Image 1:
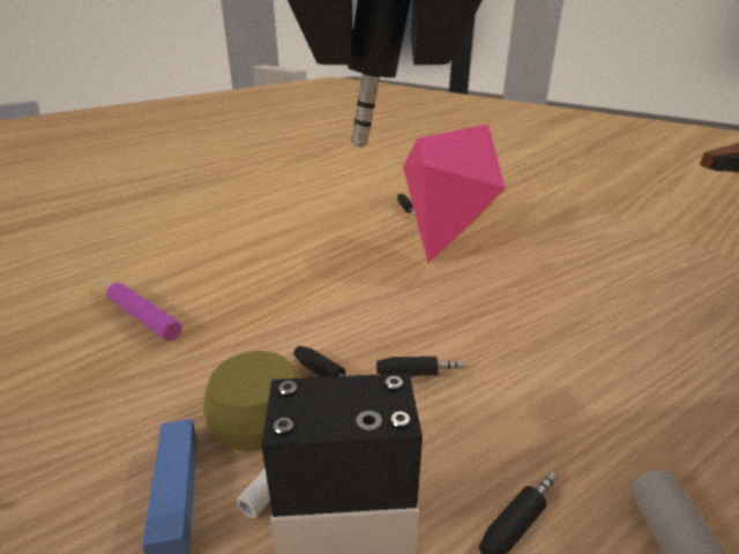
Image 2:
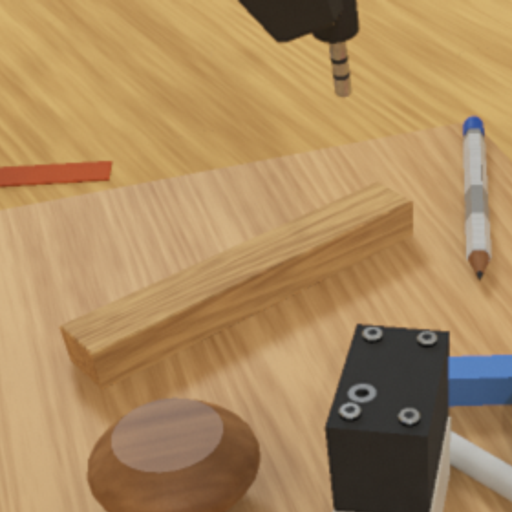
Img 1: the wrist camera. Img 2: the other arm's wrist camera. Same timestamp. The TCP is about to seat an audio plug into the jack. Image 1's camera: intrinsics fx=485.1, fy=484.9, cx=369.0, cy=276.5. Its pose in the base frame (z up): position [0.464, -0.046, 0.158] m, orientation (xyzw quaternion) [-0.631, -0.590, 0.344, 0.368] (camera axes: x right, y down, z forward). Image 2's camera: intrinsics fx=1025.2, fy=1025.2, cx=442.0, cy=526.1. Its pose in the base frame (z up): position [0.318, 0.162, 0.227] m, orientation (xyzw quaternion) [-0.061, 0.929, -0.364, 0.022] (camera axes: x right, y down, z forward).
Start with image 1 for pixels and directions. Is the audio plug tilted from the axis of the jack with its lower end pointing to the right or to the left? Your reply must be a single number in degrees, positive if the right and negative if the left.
-10
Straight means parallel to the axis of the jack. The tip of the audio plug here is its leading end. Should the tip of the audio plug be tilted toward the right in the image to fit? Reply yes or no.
yes
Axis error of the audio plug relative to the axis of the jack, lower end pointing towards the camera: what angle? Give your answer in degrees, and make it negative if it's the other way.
0
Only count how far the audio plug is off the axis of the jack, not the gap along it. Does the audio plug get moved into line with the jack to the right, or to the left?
right
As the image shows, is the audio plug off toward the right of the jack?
No
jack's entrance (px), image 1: [369, 420]
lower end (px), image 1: [359, 145]
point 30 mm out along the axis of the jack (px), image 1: [368, 333]
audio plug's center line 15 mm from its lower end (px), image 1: [372, 66]
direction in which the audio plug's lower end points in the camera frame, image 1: [-0.18, 0.86, 0.48]
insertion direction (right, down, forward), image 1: [0.00, 0.87, 0.49]
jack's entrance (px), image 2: [362, 393]
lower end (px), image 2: [343, 94]
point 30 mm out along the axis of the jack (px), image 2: [355, 295]
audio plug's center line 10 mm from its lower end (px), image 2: [338, 48]
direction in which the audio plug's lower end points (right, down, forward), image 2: [0.03, 0.54, 0.84]
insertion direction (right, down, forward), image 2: [0.00, 0.68, 0.73]
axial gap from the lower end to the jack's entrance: 77 mm
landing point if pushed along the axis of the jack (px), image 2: [363, 388]
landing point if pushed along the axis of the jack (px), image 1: [361, 420]
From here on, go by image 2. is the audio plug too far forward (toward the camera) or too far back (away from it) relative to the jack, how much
too far back, 2 mm
